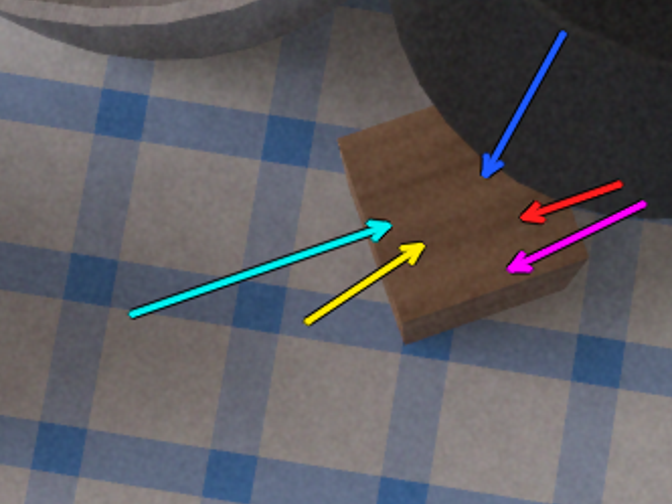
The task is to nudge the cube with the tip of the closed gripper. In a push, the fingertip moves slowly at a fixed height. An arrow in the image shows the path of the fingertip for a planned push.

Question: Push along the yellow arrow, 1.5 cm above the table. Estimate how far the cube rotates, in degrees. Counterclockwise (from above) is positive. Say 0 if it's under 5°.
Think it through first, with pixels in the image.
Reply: The push goes from (307, 321) to (420, 246).
In the image, it goes mostly right.
The center of mass is at (459, 219). Projected to the push's height, it's at (458, 223).
The push's line passes through the center of mass.
Pushing right, through the center of mass, slides it with almost no turn.
Answer: 0
